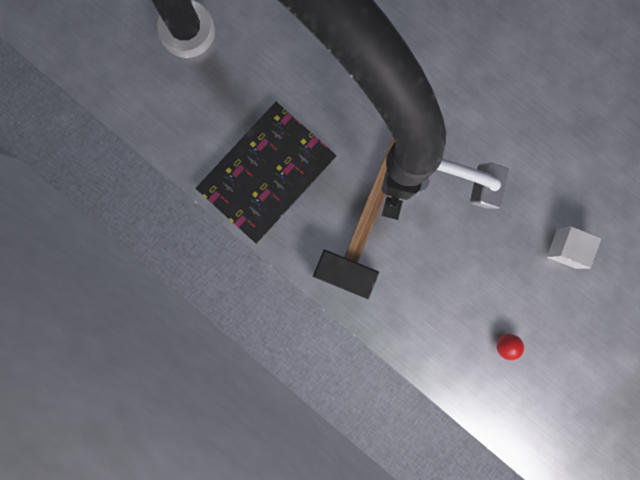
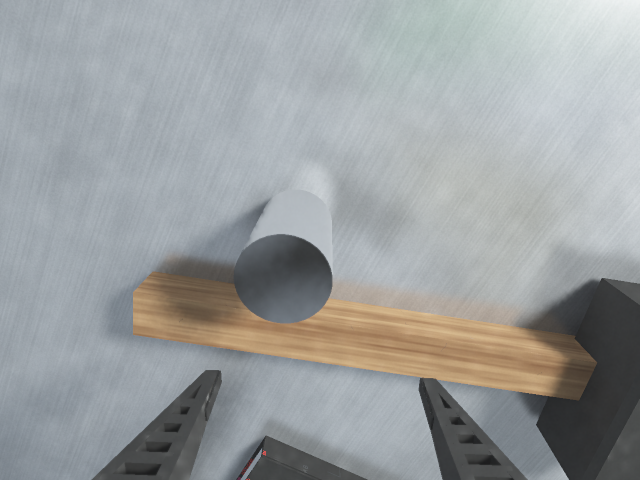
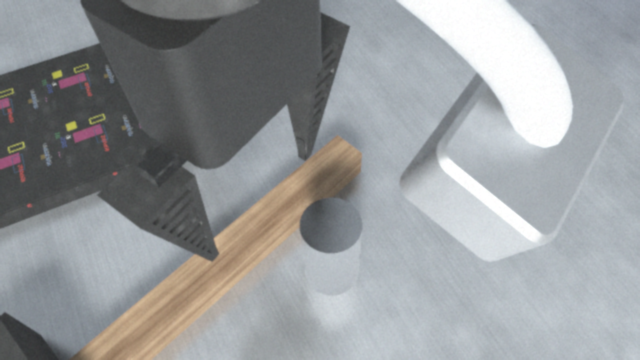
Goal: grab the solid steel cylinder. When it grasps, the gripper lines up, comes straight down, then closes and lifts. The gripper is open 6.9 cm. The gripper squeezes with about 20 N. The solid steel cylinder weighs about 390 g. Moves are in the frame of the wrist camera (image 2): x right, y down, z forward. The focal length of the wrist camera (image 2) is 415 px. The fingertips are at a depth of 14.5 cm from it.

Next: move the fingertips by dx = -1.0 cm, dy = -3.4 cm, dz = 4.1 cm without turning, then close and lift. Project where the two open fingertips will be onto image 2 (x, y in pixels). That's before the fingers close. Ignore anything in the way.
(220, 270) and (374, 275)

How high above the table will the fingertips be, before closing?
1.4 cm

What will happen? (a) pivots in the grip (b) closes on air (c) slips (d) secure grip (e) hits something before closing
c

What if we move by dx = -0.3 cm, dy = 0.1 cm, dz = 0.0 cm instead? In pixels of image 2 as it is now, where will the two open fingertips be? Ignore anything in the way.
(213, 379) and (411, 386)

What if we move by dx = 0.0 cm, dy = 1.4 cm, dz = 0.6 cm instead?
(226, 410) and (416, 418)
